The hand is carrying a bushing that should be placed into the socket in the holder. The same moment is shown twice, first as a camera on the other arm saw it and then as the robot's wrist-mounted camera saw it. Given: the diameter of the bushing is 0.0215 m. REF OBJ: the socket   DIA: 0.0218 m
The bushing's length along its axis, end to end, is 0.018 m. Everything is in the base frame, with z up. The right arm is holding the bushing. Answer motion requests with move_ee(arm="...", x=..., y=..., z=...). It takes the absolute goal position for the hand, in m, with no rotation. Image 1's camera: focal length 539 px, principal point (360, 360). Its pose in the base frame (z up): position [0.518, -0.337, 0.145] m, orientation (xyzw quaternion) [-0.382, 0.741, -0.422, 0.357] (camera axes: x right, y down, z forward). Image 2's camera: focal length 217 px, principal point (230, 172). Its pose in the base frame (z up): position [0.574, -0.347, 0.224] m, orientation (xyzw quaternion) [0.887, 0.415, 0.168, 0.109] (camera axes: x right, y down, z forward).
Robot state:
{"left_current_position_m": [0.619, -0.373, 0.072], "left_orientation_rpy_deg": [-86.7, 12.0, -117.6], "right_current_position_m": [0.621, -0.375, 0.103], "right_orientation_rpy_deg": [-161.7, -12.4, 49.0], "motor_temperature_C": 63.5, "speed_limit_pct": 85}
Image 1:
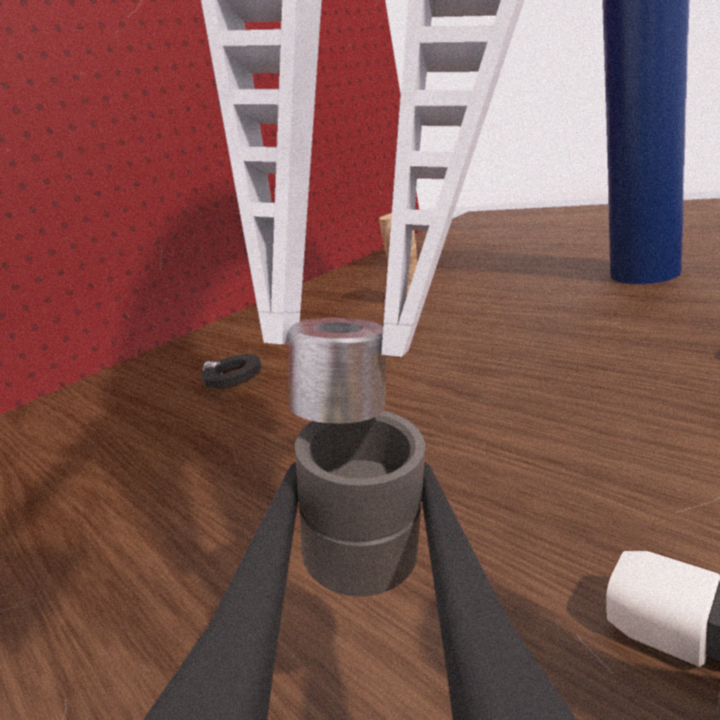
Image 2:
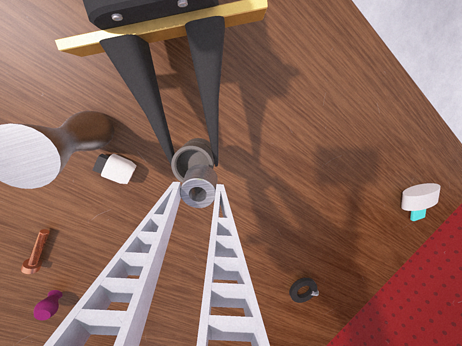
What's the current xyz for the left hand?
[0.619, -0.373, 0.072]
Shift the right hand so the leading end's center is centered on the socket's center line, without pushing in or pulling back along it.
move_ee(arm="right", x=0.611, y=-0.376, z=0.101)
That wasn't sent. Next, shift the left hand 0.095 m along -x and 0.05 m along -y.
move_ee(arm="left", x=0.524, y=-0.423, z=0.072)
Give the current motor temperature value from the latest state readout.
63.5 C
